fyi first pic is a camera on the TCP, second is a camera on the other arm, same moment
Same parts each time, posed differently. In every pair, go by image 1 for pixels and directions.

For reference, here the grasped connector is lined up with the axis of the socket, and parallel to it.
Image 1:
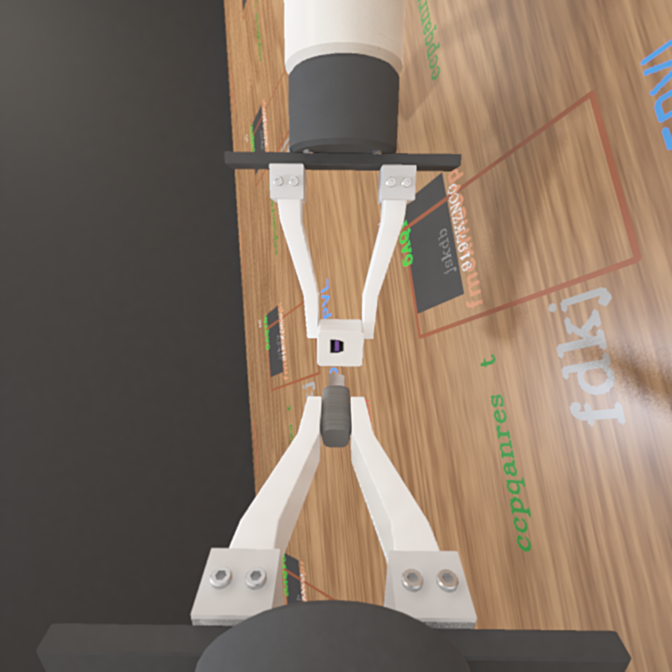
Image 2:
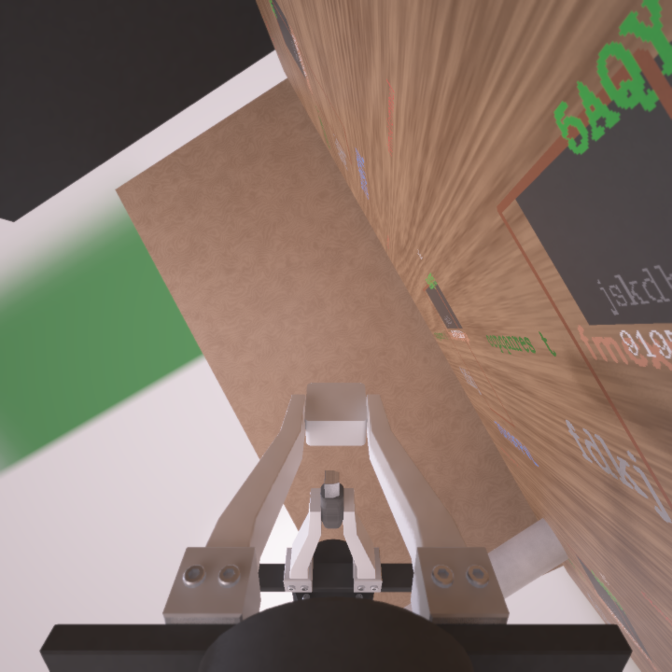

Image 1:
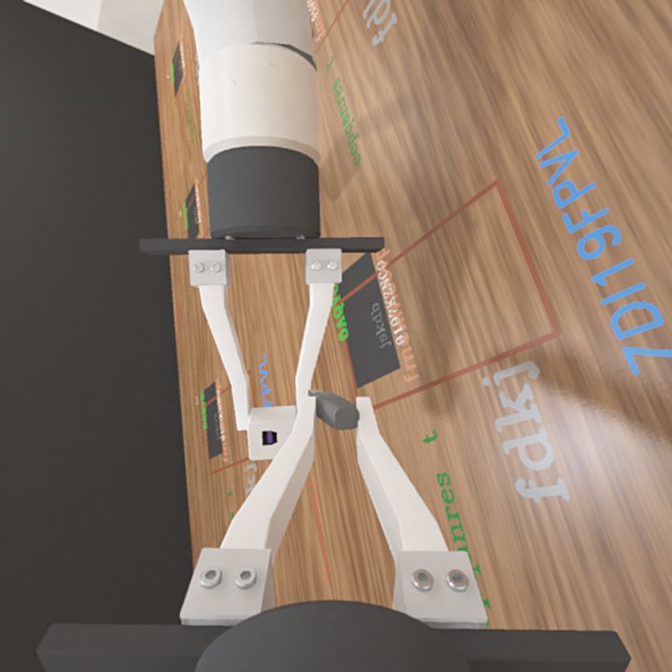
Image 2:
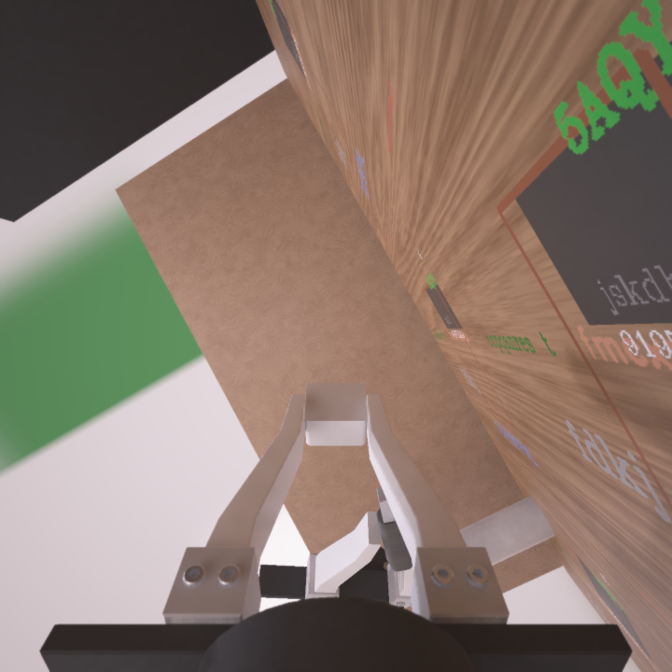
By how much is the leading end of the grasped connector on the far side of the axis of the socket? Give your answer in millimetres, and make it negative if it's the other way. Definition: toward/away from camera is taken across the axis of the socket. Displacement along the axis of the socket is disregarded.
-24
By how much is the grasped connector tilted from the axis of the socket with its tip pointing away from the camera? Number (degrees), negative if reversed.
12.9
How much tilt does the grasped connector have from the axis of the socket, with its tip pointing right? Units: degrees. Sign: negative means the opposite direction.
-12.4
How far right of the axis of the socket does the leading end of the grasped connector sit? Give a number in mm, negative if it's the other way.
23

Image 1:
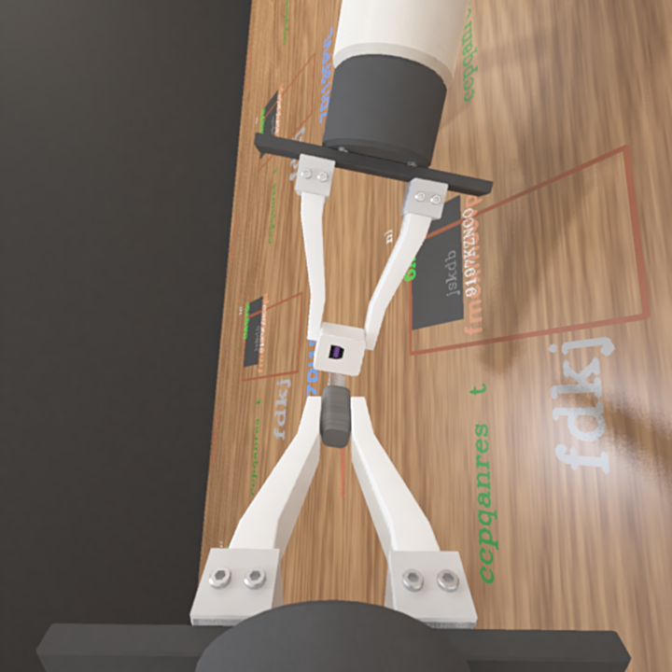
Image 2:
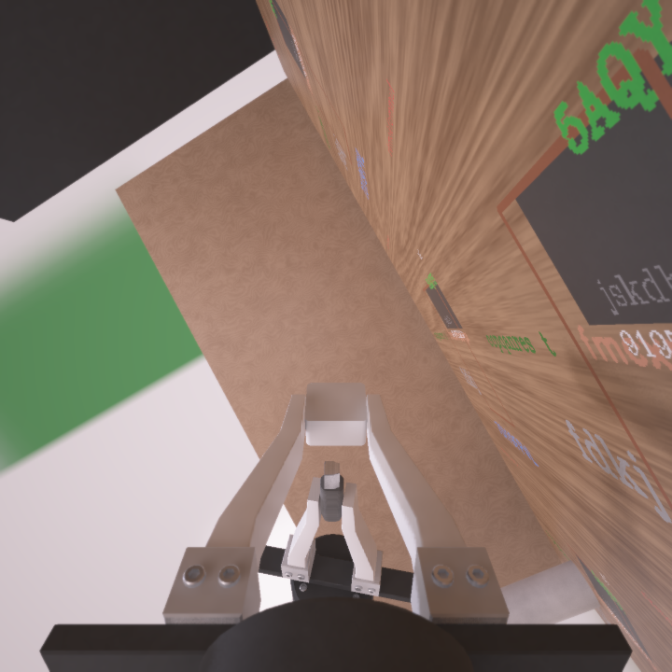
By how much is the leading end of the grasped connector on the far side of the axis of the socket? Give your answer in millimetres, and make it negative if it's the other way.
0
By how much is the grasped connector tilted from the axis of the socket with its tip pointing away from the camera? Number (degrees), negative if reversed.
0.0
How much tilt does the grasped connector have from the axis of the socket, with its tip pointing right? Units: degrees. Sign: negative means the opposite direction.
0.2
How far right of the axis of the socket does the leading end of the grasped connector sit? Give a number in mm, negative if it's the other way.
0

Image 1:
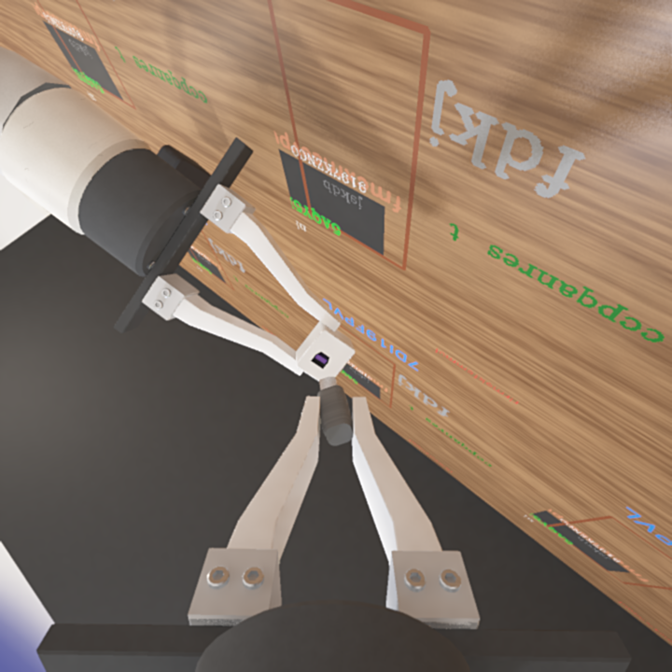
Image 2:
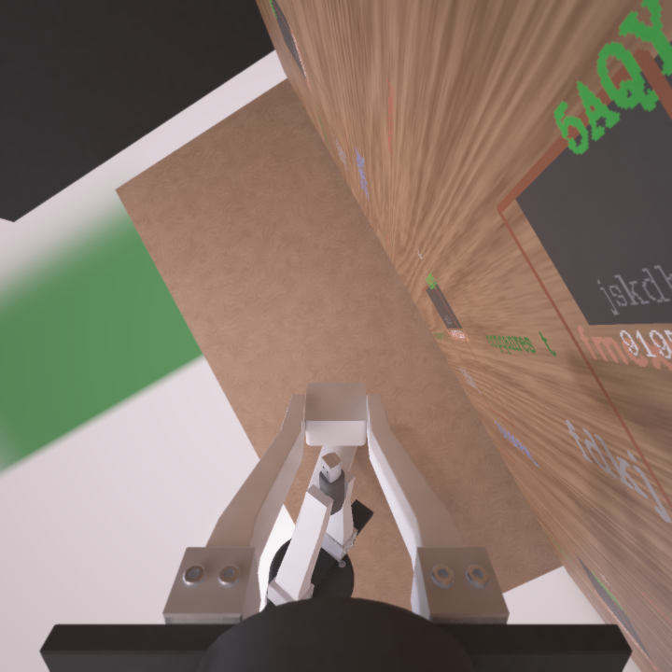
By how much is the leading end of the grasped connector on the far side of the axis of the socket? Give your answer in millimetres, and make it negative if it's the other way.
2
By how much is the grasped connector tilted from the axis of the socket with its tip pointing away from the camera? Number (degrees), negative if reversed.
0.0
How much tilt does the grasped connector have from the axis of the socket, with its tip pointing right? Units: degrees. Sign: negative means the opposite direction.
0.0
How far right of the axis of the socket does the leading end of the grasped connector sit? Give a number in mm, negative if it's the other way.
2
